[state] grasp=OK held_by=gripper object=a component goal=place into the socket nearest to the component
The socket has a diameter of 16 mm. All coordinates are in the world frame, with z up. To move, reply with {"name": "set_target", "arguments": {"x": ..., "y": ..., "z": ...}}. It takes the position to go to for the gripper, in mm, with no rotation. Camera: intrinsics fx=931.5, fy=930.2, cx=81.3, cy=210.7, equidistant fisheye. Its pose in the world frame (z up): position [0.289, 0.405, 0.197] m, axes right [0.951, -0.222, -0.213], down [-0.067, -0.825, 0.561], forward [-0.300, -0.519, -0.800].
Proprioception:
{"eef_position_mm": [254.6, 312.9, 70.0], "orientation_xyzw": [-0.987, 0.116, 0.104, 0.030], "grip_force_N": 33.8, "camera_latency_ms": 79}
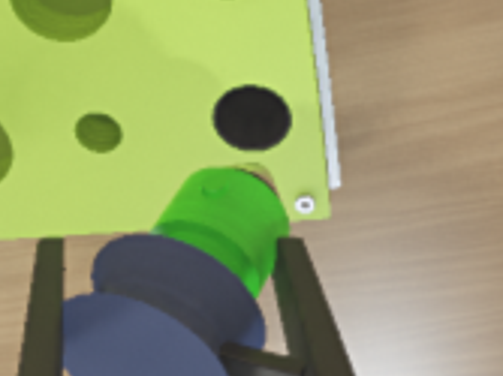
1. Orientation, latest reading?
[-0.987, 0.116, 0.104, 0.030]
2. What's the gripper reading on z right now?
70.0 mm
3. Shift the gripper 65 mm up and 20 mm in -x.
{"name": "set_target", "arguments": {"x": 234.6, "y": 312.9, "z": 135.0}}
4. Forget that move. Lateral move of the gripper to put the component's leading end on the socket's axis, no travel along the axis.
{"name": "set_target", "arguments": {"x": 251.5, "y": 308.1, "z": 69.6}}
